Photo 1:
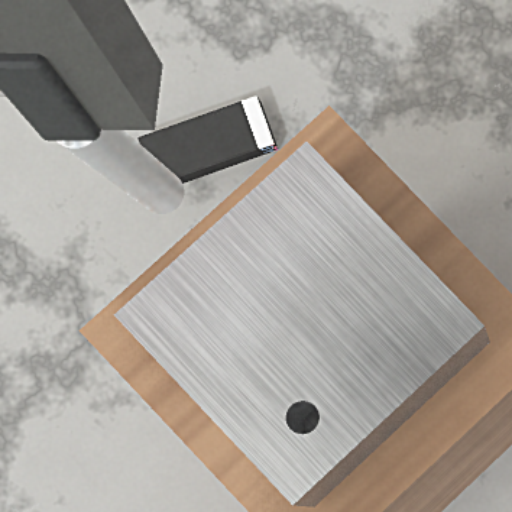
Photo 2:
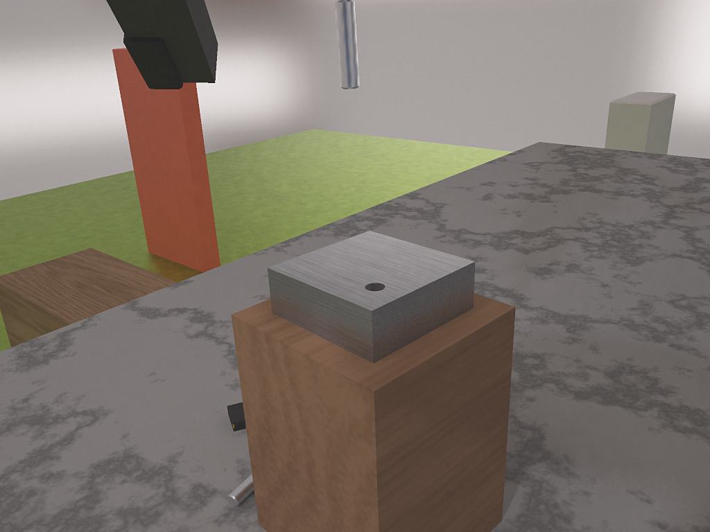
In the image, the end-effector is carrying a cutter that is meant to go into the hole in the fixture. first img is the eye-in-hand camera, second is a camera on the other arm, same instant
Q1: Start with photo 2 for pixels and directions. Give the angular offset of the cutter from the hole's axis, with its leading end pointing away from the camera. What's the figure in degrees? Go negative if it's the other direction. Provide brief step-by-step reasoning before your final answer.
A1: If it were straight, the cutter would be seen about 84° from end-on
It's seen about 84° from end-on
Its rear end leans 84 - 84 = 0°
Final answer: 0
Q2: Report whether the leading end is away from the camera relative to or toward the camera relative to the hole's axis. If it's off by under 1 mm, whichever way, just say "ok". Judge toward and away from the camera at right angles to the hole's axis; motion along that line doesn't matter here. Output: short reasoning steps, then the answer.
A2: Photo 2: leading end at (350, 88), hole at (375, 286)
Photo 1: leading end at (164, 194), hole at (302, 417)
Let g be the gap along the axis, d the offset away from photo 2's camera, and s the offset to the right in photo 2
s ≈ -6.4 mm
In photo 2 it looks 74.3 mm out along the axis: 0.91 g + 0.41 d + 0.01 s = 74.3
In photo 1 it looks -23.9 mm across the axis (down is positive): -0.92 d - 0.4 s = -23.9
Solving: g = 68.8 mm, d = 28.8 mm
Final answer: Away
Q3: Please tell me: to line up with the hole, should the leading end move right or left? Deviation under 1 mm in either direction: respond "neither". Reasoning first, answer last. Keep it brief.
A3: Leading end at (350, 88), hole at (375, 286)
Gap along the axis ≈ 68.5 mm
Pushed straight in, it lands at (357, 258)
Its miss has a component of 16.4 px left
Scale that way ≈ 2.55 px/mm
Offset = 16.4 / 2.55 = 6.4 mm
Final answer: Right
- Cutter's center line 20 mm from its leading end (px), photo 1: (107, 148)
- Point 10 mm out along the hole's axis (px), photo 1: (291, 412)
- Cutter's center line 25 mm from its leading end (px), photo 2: (345, 16)
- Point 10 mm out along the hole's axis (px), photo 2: (374, 261)
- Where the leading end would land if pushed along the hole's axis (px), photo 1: (277, 291)
